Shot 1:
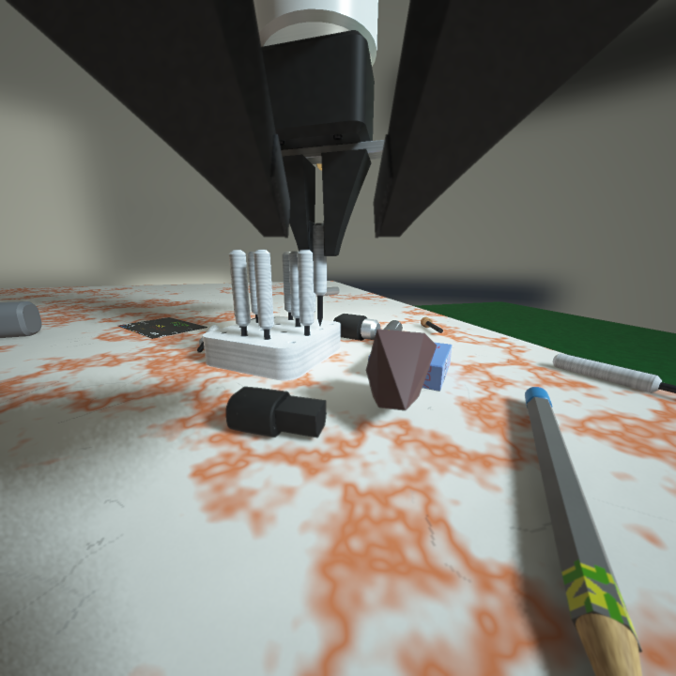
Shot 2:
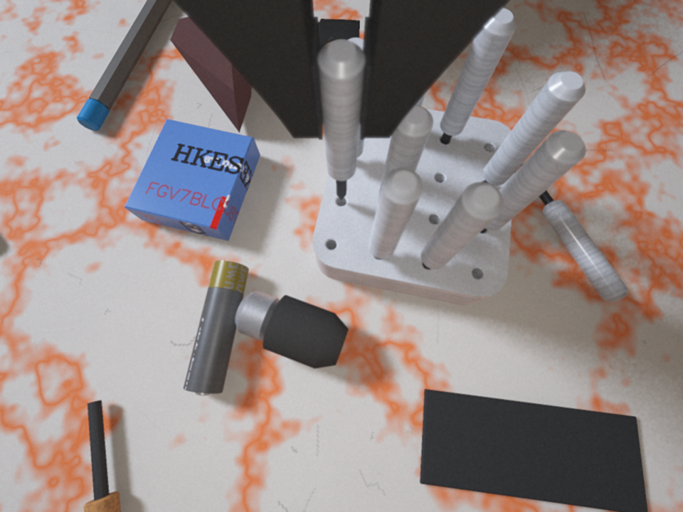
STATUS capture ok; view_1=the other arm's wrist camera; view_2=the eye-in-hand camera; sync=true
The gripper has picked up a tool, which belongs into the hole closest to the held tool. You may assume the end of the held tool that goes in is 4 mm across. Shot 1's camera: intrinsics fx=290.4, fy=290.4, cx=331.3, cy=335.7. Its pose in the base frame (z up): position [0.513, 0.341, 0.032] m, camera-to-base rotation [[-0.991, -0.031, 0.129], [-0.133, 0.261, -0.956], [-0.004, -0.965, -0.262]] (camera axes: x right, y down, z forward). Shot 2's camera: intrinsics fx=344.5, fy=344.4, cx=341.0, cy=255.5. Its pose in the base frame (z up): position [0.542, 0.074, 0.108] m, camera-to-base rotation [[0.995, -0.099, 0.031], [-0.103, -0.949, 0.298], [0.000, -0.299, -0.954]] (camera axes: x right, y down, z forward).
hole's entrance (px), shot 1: (320, 328)
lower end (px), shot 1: (320, 326)
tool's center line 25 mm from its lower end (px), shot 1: (320, 292)
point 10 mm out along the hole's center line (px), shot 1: (319, 315)
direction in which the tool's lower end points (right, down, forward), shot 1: [-0.01, 0.98, 0.22]
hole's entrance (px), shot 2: (341, 201)
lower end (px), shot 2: (341, 199)
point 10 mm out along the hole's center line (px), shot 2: (341, 189)
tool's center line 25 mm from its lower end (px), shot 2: (341, 167)
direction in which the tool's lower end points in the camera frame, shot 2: [0.00, 0.26, 0.97]
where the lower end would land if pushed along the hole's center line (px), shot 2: (341, 201)
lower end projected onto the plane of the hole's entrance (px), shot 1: (320, 328)
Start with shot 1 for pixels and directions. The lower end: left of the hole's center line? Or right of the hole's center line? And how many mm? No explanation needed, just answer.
0 mm
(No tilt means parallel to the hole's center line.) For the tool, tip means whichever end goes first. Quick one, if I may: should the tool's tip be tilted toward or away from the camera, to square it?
Away
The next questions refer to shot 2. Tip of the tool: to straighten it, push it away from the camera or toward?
Toward
